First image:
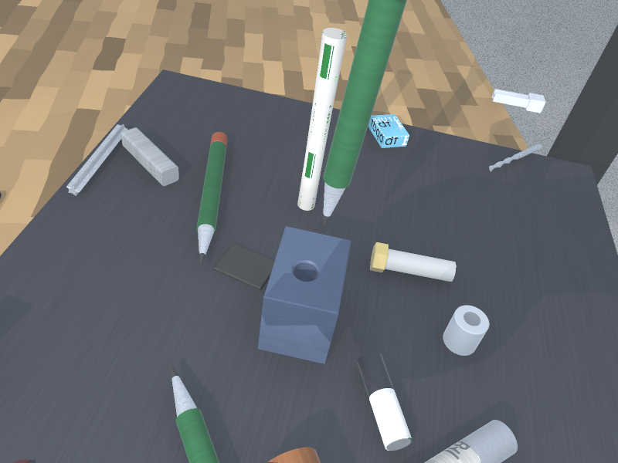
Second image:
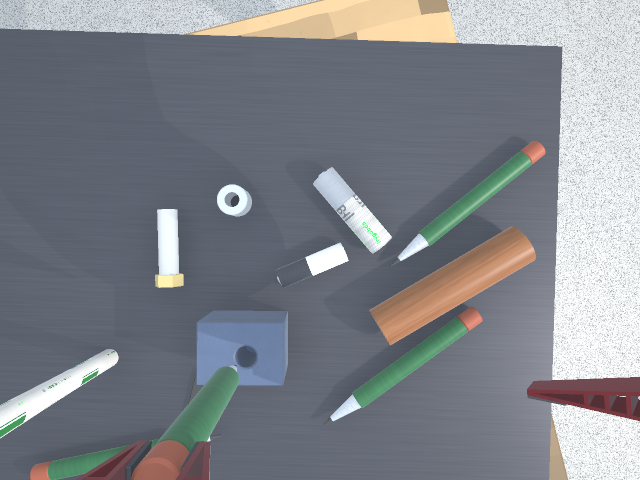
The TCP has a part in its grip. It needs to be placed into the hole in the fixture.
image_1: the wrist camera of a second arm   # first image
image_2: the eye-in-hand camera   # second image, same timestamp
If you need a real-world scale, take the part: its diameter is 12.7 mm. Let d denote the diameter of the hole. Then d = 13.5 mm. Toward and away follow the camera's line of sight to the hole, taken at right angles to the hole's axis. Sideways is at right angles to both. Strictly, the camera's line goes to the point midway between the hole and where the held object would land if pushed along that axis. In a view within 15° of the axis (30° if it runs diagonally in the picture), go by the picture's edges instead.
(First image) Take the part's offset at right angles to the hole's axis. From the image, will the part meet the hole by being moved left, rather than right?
Yes
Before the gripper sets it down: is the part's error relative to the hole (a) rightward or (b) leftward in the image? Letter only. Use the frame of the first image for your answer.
a
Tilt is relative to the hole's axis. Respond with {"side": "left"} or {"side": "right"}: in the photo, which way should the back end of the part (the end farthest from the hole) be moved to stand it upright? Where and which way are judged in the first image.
{"side": "left"}
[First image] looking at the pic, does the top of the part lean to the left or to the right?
right
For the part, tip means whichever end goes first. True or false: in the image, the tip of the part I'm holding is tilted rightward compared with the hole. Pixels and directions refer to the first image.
False
